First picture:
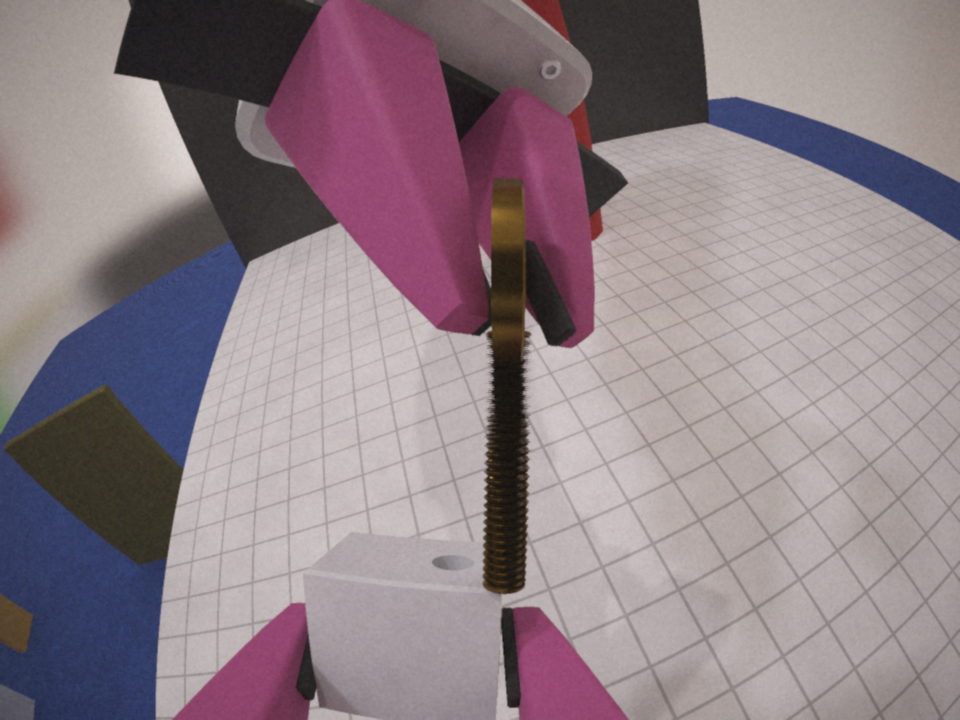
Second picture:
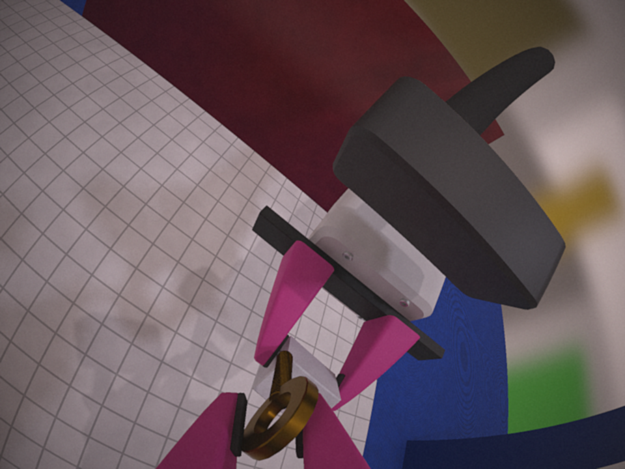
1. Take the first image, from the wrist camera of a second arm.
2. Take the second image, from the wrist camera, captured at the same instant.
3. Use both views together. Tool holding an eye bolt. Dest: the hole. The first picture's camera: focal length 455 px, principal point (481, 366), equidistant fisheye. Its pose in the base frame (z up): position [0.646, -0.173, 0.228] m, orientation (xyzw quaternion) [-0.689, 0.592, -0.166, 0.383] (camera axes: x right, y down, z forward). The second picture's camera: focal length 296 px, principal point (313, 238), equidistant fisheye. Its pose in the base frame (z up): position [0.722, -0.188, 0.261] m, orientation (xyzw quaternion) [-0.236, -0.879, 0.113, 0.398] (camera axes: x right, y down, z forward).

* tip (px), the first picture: (504, 585)
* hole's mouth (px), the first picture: (452, 562)
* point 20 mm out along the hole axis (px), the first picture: (454, 435)
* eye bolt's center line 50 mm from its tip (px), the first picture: (509, 213)
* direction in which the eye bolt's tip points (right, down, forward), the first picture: [-0.01, 1.00, -0.03]
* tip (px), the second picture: (285, 357)
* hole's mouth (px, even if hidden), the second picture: (285, 384)
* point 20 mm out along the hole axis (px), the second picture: (281, 410)
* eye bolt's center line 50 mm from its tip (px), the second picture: (275, 435)
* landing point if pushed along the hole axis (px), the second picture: (285, 357)
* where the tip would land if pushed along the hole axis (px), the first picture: (503, 587)
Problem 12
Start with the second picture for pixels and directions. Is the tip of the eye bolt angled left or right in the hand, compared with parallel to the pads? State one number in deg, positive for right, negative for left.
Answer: -1
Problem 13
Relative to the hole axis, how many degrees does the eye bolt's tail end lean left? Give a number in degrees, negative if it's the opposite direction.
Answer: -1
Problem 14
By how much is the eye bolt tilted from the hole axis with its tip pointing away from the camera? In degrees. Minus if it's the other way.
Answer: 1
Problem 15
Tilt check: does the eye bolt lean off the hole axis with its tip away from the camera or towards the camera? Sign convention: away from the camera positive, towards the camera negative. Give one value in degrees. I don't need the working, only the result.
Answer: 1
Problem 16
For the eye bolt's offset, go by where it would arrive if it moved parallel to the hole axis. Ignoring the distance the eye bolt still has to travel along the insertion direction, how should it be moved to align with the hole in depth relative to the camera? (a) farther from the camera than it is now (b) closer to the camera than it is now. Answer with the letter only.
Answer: a
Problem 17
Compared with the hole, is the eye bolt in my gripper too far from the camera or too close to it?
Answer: It's too close to the camera.
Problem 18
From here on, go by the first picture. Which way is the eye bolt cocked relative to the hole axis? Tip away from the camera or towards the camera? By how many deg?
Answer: away, 1 deg
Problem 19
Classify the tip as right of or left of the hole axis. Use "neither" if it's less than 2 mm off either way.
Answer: right
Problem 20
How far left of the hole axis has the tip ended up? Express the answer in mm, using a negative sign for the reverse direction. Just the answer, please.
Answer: -7.4
